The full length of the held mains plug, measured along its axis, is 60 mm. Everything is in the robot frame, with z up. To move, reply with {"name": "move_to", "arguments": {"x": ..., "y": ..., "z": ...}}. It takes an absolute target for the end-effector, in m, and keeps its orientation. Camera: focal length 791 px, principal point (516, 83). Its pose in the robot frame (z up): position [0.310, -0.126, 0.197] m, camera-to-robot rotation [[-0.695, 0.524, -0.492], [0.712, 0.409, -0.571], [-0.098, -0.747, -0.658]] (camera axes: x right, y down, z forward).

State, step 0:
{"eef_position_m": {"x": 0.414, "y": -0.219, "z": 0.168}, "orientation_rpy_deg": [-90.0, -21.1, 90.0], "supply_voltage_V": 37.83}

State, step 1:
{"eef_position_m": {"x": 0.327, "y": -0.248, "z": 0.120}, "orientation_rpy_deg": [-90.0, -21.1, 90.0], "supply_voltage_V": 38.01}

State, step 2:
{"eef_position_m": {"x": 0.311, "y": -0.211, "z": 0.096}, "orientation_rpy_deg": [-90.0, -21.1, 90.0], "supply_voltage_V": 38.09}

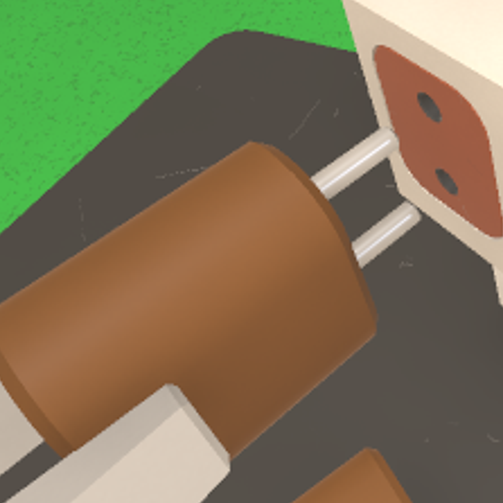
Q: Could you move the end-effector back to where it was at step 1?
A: {"name": "move_to", "arguments": {"x": 0.327, "y": -0.248, "z": 0.120}}

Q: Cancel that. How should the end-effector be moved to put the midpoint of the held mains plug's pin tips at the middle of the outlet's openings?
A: {"name": "move_to", "arguments": {"x": 0.303, "y": -0.211, "z": 0.096}}
